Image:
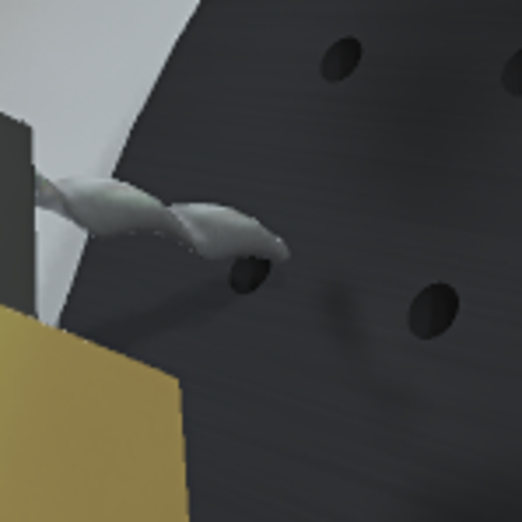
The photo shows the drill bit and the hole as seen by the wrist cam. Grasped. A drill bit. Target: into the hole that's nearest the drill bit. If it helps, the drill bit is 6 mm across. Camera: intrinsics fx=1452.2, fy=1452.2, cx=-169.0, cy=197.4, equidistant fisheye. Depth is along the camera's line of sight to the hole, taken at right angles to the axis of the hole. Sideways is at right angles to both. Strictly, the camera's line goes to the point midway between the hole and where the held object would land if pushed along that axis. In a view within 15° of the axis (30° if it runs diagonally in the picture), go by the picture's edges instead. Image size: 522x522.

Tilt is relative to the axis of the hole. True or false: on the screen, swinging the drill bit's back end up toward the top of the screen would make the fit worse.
False
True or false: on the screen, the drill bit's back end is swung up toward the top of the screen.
False
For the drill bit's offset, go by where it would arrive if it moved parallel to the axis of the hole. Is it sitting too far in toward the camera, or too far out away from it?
Too far in toward the camera
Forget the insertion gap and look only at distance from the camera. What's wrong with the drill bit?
Too close to the camera.
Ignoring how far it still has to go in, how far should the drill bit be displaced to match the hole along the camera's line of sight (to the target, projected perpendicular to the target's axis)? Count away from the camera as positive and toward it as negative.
+8 mm
